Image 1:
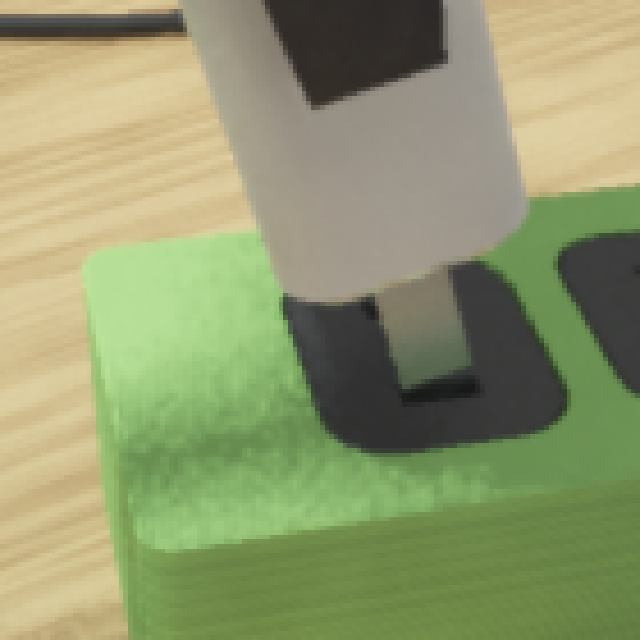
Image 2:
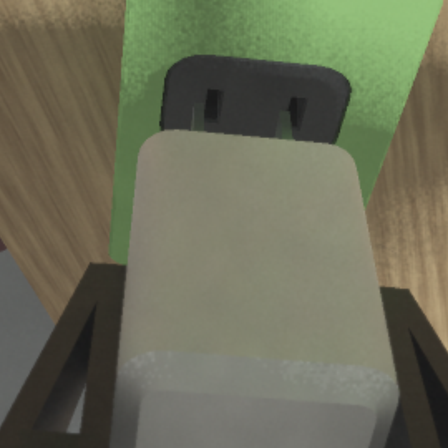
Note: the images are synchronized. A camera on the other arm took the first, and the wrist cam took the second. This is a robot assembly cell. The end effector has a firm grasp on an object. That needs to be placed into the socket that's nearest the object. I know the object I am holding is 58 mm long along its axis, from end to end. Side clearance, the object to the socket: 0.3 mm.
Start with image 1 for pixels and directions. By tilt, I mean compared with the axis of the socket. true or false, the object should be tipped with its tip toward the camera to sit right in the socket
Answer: true

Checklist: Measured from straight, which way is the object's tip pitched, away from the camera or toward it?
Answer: The tip is pitched 4° away from the camera.

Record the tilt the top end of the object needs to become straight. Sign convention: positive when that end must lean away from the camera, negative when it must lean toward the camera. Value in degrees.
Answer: 4°

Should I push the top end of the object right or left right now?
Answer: Right

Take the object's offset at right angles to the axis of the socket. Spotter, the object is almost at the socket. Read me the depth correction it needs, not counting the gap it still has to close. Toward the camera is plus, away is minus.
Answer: -3 mm

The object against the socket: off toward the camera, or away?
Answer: toward the camera
